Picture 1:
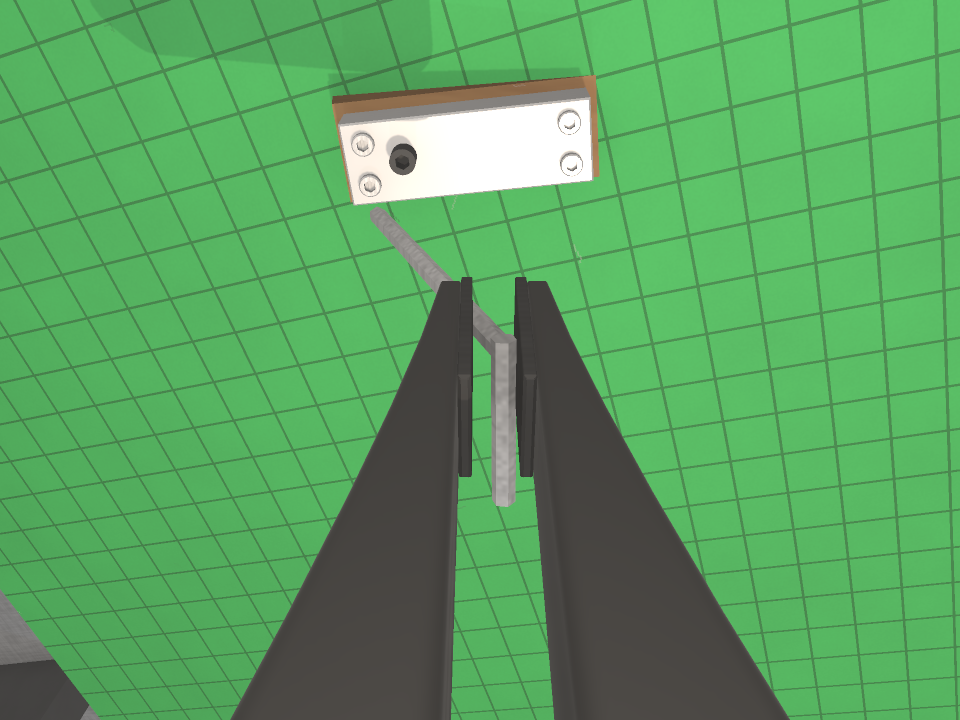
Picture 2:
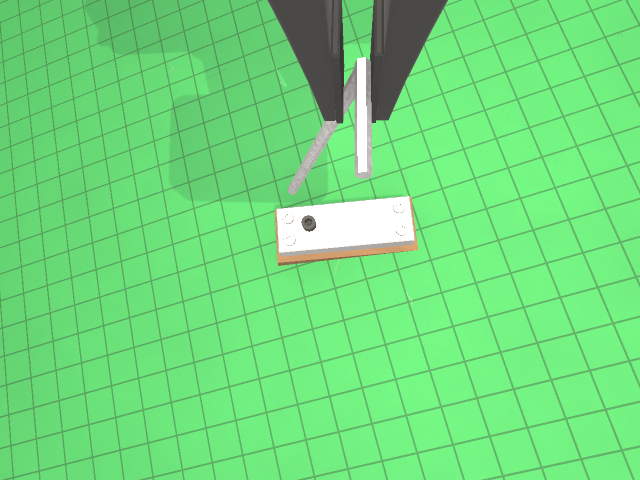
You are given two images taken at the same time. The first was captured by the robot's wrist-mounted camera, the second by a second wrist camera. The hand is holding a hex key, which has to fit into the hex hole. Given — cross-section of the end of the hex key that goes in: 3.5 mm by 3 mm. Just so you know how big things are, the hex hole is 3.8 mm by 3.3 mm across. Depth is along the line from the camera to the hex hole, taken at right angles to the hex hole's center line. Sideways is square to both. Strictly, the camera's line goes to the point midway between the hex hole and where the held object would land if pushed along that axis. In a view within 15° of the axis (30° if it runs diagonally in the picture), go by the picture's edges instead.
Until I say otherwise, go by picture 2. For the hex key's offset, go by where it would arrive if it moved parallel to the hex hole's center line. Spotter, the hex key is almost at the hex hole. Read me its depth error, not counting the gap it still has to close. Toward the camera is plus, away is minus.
-2.0 mm
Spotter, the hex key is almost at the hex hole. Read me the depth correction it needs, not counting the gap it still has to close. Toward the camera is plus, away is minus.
+2.0 mm
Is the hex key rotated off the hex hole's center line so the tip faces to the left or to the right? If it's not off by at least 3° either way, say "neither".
left
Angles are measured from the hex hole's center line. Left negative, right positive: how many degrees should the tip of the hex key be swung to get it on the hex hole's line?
20.3°
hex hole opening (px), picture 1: (402,162)
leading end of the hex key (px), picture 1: (377,214)
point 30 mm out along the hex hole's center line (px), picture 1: (390,204)
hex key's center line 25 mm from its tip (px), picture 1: (411,251)
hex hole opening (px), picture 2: (308,222)
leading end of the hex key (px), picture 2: (291,190)
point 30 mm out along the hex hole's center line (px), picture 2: (300,202)
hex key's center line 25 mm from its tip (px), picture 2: (309,160)
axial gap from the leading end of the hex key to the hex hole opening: 40.0 mm
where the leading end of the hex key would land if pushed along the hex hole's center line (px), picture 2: (304,219)
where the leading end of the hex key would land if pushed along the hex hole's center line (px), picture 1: (394,156)
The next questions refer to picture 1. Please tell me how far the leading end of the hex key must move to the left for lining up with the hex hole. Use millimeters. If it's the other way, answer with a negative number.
-2.1
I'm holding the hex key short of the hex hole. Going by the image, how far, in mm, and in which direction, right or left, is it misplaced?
2.1 mm, left
